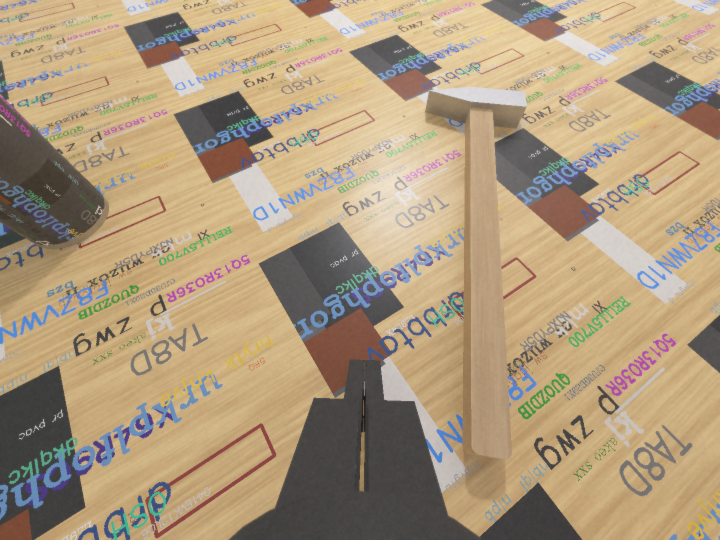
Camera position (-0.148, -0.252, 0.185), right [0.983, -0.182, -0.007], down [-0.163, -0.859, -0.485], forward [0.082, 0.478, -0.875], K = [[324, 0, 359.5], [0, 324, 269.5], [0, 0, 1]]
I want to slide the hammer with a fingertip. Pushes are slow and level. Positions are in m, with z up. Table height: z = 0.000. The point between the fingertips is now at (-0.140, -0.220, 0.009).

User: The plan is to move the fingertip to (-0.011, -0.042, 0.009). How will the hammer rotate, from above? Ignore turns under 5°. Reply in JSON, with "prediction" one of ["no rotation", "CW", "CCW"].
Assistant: {"prediction": "CCW"}

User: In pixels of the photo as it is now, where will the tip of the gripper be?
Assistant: (478, 126)
